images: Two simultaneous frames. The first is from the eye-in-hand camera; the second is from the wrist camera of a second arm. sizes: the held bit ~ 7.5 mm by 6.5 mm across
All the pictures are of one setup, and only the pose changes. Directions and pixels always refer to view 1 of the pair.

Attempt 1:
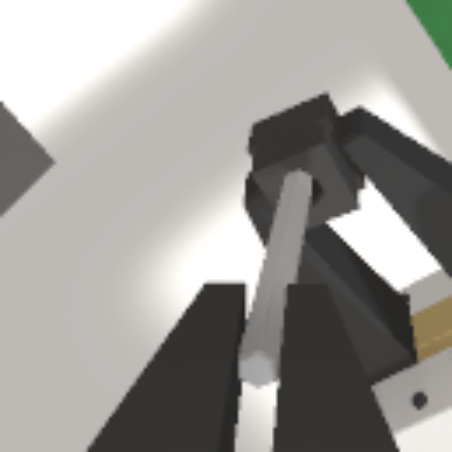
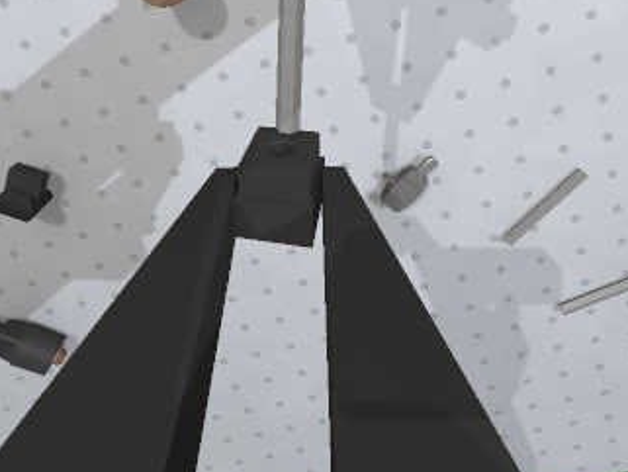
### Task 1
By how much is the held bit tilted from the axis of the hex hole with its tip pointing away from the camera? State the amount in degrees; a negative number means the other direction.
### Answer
8

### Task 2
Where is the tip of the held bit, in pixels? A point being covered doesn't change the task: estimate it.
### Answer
[299, 182]

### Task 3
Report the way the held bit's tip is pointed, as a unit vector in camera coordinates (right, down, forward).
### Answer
[0.05, -0.31, 0.95]

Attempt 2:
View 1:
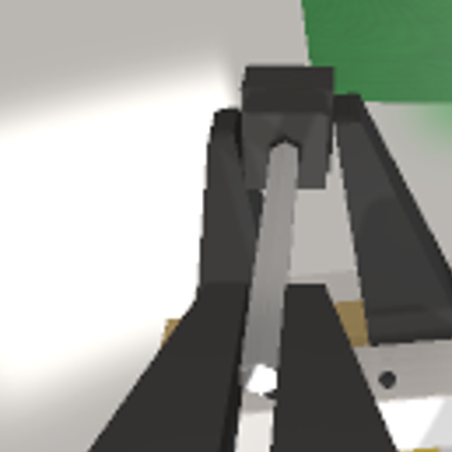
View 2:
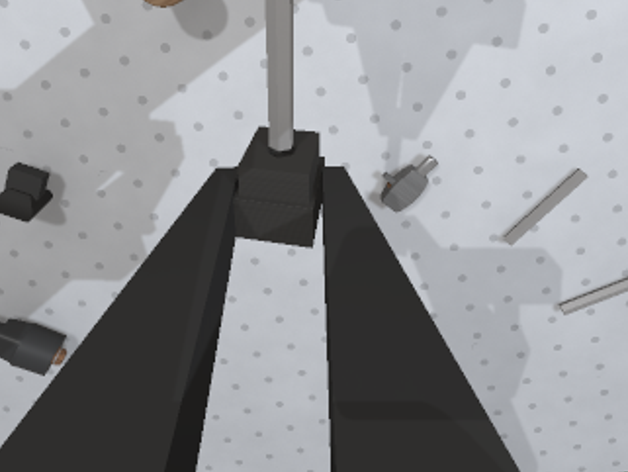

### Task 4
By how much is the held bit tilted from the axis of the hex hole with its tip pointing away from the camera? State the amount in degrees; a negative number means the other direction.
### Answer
0

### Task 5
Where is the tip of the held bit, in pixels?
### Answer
[284, 154]

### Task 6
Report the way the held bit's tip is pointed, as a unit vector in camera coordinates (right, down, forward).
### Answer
[-0.01, -0.44, 0.90]

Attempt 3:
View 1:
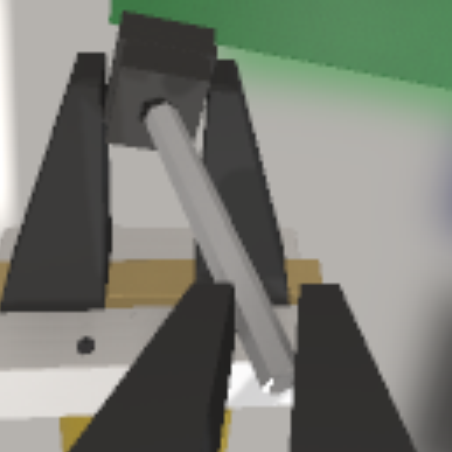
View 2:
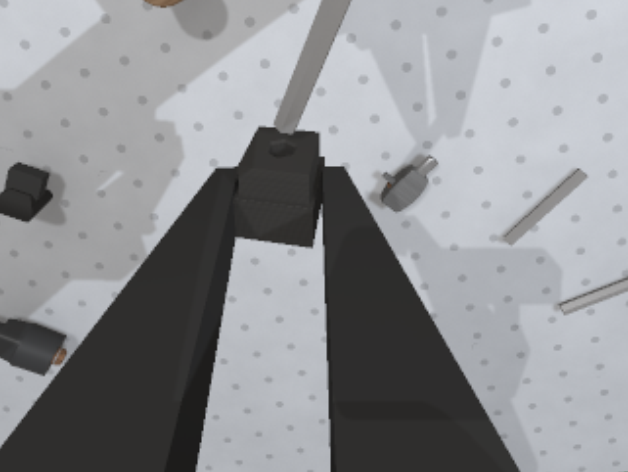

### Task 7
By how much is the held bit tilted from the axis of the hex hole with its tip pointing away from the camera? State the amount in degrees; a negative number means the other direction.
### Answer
-8

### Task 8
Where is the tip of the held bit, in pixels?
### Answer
[160, 114]

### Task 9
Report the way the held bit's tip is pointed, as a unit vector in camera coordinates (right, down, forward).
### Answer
[-0.45, -0.62, 0.64]

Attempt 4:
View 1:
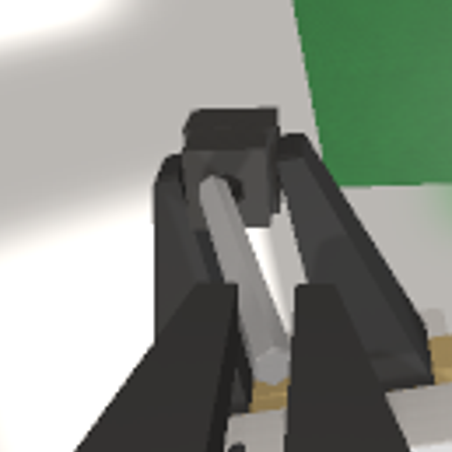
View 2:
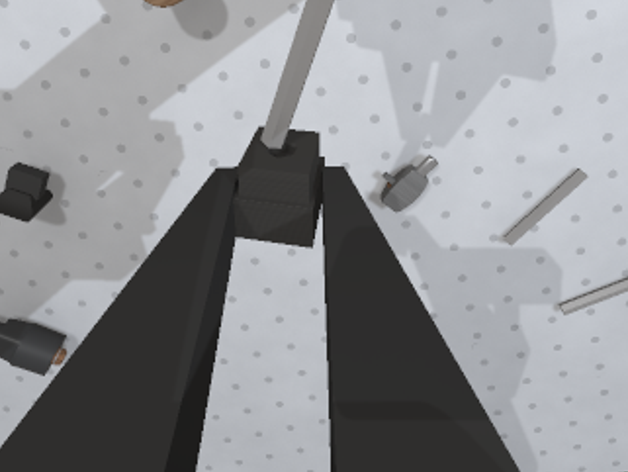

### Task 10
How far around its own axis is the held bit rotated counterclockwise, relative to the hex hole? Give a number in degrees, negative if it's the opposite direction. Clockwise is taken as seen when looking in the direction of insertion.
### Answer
-3

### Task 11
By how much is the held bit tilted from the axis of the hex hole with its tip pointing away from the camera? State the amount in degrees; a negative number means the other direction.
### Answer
7

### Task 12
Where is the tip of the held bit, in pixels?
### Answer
[212, 188]

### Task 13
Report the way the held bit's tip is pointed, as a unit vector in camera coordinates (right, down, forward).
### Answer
[-0.30, -0.29, 0.91]
